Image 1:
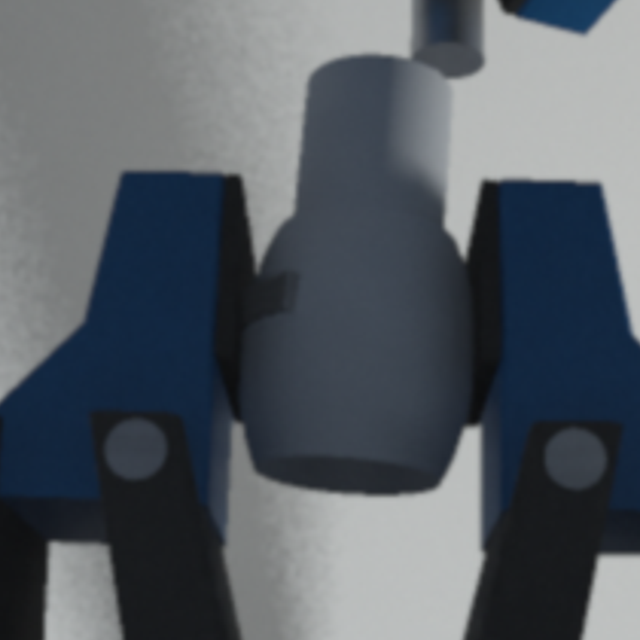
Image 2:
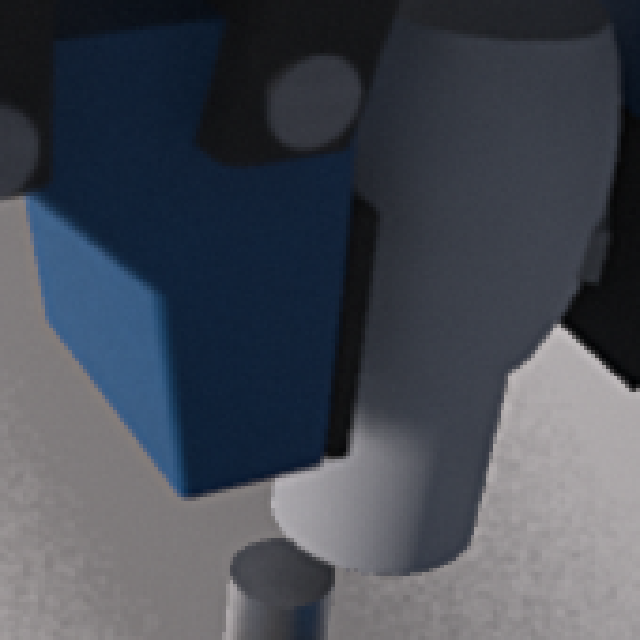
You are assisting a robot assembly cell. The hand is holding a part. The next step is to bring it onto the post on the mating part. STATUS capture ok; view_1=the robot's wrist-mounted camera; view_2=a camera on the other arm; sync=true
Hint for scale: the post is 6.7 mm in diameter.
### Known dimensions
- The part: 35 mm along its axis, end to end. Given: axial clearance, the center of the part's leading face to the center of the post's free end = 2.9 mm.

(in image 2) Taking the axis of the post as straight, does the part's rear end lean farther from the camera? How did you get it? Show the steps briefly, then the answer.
Leading end at (372, 516)
30 mm back along its center line: (452, 77)
If it were straight, that would be at (432, 86)
The difference has a component of 11.8 px farther from the camera
At about 7.22 px/mm, that's 11.8 / 7.22 = 1.6 mm
Its rear end leans asin(1.6 / 30) = 3° that way, so its leading end points closer to the camera
So: yes
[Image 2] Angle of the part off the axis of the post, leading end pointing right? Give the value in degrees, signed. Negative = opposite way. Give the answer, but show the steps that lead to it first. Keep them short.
Leading end at (372, 516)
30 mm back along its center line: (452, 77)
If it were straight, that would be at (432, 86)
The difference has a component of 19.4 px right
At about 18.54 px/mm, that's 19.4 / 18.54 = 1.0 mm
Its rear end leans asin(1.0 / 30) = 2° that way, so its leading end points left
So: -2
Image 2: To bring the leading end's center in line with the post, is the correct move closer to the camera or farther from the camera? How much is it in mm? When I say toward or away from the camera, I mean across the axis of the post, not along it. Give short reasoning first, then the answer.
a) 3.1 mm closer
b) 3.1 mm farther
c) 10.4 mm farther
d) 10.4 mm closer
Image 2: leading end at (372, 516), post at (283, 572)
Image 1: leading end at (380, 87), post at (448, 61)
Let g be the gap along the axis, d the offset away from image 2's camera, and s the offset to the right in image 2
s ≈ 5.2 mm
In image 2 it looks 4.1 mm out along the axis: 0.77 g + 0.64 d - 0.02 s = 4.1
In image 1 it looks -6.0 mm across the axis (right is positive): -0.6 d - 0.8 s = -6.0
Solving: g = 2.9 mm, d = 3.1 mm
So: a
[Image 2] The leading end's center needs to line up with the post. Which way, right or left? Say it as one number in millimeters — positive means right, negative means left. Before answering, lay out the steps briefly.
Leading end at (372, 516), post at (283, 572)
Gap along the axis ≈ 2.9 mm
Pushed straight on, it lands at (367, 552)
Its miss has a component of 81.3 px right
Scale that way ≈ 15.65 px/mm
Offset = 81.3 / 15.65 = 5.2 mm
So: -5.2
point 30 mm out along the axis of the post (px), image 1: (448, 381)
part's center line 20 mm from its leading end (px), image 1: (362, 299)
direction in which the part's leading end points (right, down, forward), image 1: [0.08, -0.96, 0.27]
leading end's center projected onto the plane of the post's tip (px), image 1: (380, 58)
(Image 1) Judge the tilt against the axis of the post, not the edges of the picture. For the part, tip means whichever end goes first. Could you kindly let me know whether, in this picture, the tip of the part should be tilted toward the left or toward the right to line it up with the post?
The tip should be tilted toward the left.
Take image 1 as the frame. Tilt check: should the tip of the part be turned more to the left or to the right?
left
